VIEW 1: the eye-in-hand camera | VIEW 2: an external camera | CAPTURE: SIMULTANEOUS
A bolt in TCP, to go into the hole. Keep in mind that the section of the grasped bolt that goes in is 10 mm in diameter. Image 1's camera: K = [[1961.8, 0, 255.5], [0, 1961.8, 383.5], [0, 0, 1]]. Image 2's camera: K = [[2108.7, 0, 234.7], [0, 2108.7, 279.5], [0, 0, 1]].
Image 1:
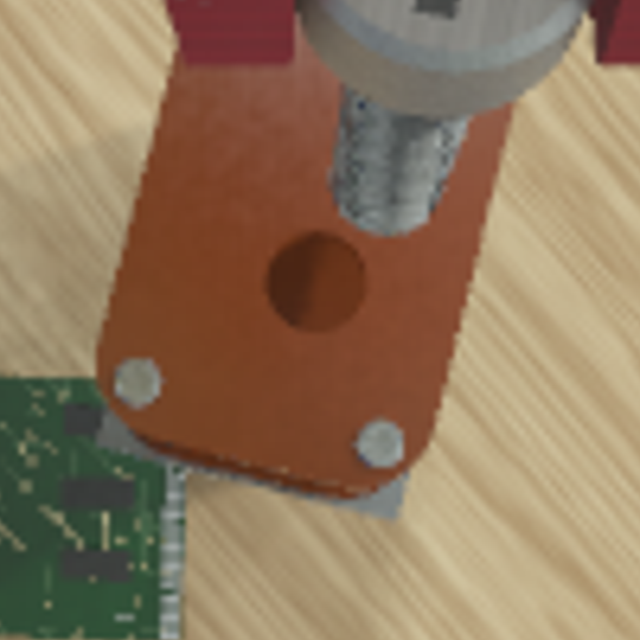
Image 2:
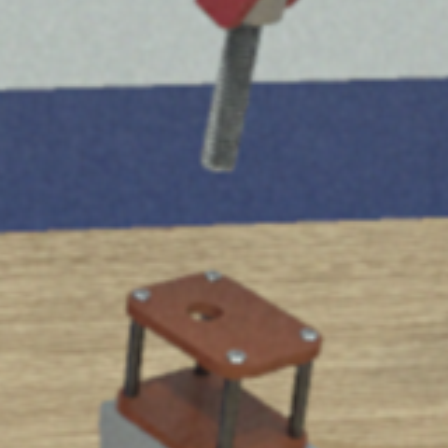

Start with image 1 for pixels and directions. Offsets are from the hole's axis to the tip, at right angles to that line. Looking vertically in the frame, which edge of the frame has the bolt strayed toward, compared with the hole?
The top edge

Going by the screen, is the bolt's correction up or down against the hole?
The correction is down on the screen.

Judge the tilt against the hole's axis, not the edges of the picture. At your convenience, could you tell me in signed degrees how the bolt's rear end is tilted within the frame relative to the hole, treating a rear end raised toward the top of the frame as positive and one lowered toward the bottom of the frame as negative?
+5°

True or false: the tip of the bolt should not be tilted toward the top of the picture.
False

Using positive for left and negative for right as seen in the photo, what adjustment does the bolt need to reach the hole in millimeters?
+4.6 mm

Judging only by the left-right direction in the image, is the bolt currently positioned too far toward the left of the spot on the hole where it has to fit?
No
